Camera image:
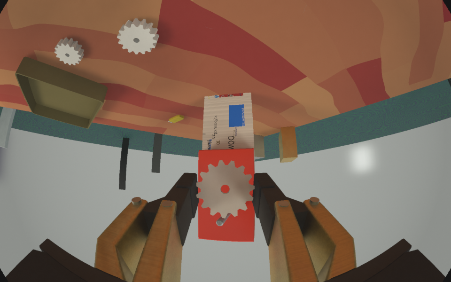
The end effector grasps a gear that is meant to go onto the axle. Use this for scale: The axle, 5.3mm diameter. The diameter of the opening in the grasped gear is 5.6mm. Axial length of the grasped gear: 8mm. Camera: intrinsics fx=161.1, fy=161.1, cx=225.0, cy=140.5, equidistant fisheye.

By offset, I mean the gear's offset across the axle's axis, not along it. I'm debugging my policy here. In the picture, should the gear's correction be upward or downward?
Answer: Downward
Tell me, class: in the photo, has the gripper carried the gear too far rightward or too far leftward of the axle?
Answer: It has carried it too far rightward.
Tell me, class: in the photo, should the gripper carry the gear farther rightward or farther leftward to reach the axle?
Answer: It should carry it farther leftward.
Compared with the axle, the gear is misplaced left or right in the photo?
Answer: Right
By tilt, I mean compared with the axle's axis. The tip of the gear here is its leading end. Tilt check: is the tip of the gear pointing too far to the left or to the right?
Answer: left
